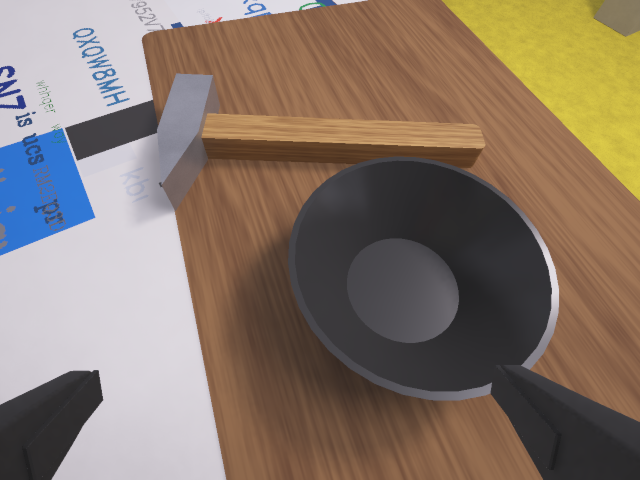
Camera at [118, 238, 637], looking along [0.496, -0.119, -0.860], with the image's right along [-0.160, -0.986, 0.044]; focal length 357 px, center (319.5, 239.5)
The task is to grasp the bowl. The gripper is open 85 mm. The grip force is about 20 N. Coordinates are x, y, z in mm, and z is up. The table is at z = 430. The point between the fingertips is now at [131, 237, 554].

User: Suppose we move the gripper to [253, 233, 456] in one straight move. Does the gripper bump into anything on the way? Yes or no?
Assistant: Yes

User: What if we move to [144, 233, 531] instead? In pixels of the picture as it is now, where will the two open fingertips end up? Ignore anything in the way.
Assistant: [160, 344] and [448, 342]

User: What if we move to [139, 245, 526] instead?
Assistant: [123, 375] and [412, 371]

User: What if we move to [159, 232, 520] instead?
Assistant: [179, 310] and [427, 308]

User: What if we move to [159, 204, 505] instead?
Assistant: [264, 312] and [482, 311]

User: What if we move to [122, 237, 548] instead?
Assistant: [109, 431] and [494, 423]

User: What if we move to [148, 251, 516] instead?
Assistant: [118, 353] and [379, 350]

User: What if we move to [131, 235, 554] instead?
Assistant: [106, 383] and [496, 378]
